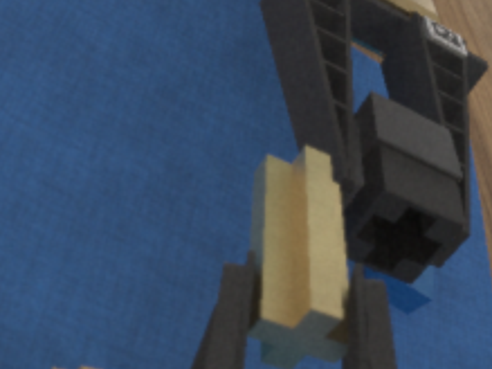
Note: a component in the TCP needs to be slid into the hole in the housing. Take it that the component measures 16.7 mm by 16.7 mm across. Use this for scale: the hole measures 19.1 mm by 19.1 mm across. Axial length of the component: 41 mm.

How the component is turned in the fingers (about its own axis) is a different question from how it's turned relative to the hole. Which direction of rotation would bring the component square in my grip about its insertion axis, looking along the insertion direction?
Counterclockwise

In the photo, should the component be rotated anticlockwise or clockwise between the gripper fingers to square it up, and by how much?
It should be rotated 22° anticlockwise between the fingers.

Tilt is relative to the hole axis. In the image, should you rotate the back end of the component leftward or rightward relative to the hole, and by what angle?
Leftward, 2°

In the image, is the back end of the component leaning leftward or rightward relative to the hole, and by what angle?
Rightward, 2°

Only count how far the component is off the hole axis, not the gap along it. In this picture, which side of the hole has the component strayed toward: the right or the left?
It has strayed toward the left.

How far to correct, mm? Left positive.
-21 mm

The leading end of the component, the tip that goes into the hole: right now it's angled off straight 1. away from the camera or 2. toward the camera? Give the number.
2

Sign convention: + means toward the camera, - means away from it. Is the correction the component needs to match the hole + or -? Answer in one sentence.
The correction is -.
